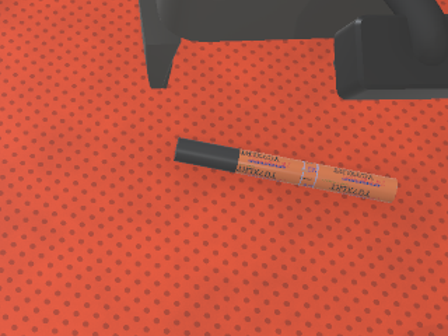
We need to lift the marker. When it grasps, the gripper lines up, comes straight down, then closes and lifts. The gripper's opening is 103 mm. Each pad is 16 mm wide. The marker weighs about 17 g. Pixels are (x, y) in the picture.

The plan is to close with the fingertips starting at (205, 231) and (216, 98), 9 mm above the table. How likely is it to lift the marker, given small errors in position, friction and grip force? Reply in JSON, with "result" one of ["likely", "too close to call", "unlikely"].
{"result": "too close to call"}
